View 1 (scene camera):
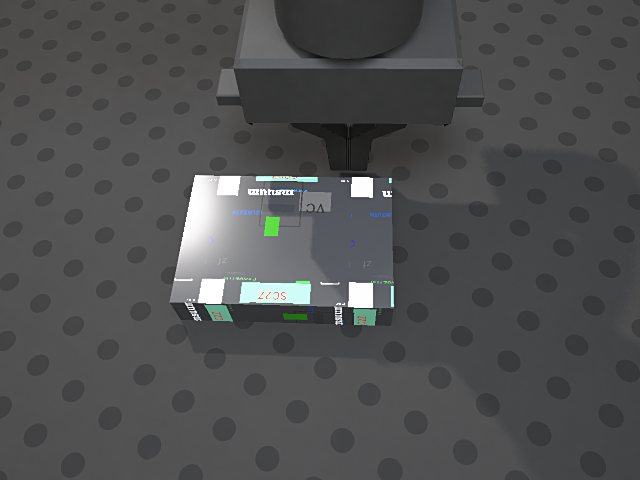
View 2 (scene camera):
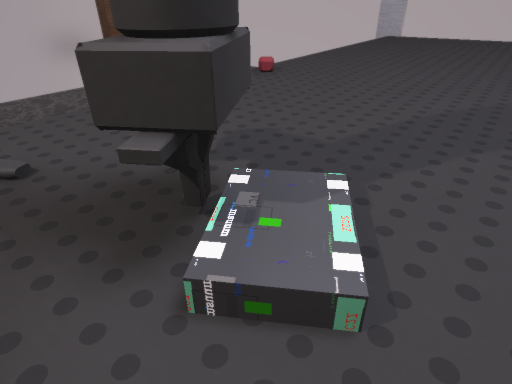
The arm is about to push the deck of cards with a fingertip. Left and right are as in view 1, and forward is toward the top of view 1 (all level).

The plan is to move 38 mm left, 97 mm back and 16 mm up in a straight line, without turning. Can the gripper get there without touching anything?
No
